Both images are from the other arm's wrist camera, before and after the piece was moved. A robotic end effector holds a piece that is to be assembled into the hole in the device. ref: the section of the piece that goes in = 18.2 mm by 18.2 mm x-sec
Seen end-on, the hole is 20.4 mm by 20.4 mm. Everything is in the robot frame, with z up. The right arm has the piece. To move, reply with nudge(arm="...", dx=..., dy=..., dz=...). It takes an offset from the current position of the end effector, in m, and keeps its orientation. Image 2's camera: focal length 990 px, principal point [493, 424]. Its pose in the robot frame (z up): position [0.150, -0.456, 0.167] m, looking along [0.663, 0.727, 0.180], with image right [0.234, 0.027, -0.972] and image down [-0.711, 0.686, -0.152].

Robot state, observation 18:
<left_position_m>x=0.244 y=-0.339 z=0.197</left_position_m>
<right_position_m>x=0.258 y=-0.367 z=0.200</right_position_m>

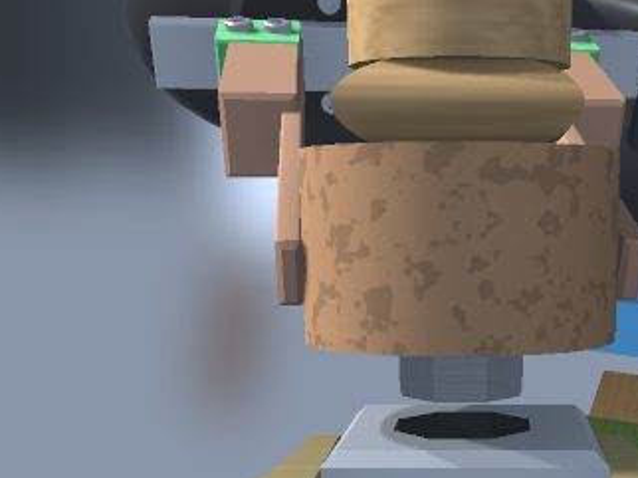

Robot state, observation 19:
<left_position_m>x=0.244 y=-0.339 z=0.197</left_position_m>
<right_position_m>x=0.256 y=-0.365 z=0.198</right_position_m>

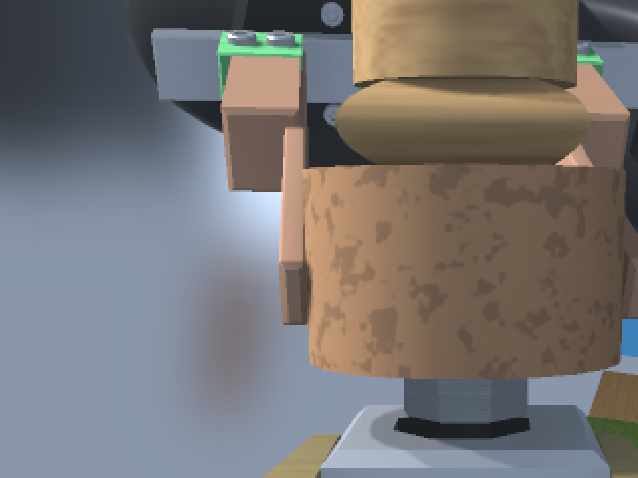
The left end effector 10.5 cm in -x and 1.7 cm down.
nudge(arm="left", dx=-0.105, dy=0.000, dz=-0.017)
